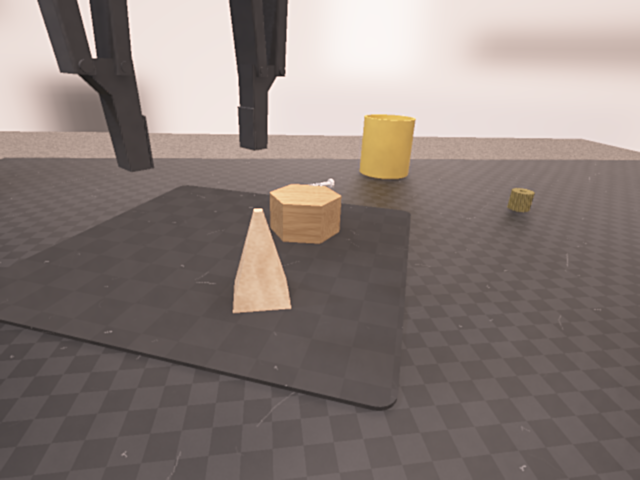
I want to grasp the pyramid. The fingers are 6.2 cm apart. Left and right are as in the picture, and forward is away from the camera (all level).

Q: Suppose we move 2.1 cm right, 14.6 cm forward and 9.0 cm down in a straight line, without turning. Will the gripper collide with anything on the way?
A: Yes.
